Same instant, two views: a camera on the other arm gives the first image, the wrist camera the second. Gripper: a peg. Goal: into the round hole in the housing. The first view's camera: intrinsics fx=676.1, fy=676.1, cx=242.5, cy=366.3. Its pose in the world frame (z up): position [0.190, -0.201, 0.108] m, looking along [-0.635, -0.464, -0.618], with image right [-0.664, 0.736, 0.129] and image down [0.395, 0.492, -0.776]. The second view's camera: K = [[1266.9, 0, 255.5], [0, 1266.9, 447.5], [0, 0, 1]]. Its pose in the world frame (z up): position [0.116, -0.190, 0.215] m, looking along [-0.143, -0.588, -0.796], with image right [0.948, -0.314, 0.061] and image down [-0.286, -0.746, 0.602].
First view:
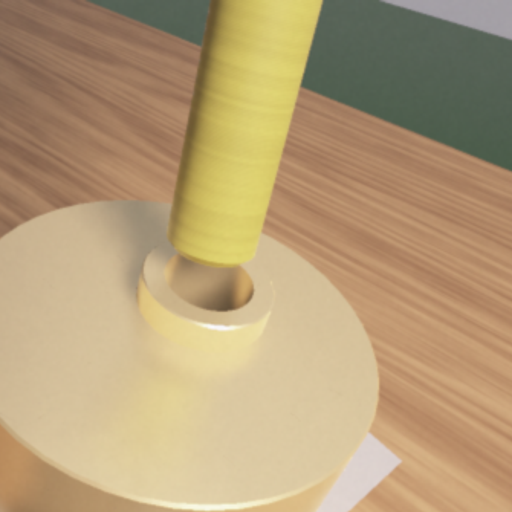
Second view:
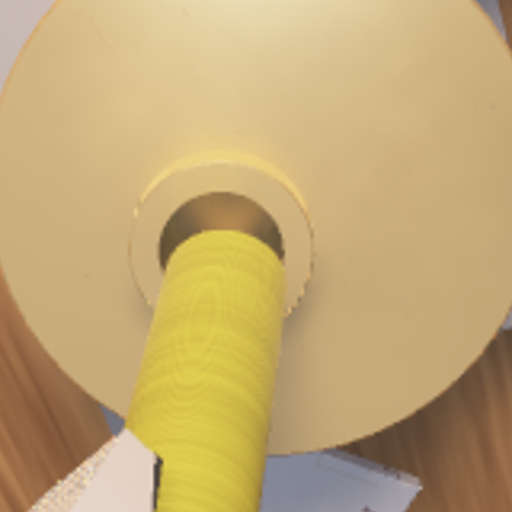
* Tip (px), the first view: (209, 251)
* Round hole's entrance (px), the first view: (209, 279)
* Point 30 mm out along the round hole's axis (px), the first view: (245, 164)
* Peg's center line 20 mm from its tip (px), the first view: (229, 162)
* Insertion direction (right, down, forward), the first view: [-0.27, 0.67, 0.69]
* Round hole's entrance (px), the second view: (221, 253)
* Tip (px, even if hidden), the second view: (227, 277)
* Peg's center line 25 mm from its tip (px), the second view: (209, 367)
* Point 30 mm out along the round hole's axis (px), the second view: (216, 317)
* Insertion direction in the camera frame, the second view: [0.00, -0.45, 0.89]
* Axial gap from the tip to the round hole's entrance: 7 mm
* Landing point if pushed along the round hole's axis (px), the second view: (228, 264)
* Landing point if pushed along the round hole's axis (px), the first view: (202, 275)
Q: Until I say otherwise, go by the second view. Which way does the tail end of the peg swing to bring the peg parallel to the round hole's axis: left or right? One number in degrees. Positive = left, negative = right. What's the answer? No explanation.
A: -4
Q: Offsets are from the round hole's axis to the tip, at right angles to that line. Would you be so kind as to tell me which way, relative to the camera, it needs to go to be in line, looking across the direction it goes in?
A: Toward the camera
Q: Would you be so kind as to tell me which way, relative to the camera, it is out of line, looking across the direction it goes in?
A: Away from the camera
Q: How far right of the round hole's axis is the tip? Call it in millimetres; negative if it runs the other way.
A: 1
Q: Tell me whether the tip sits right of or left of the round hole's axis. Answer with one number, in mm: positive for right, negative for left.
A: 1
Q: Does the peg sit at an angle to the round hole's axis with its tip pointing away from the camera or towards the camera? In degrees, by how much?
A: 13° towards
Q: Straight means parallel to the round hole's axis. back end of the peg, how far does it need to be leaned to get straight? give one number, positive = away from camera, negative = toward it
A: -13°
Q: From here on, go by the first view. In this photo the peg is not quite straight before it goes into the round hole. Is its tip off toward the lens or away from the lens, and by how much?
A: Toward the lens, 13°
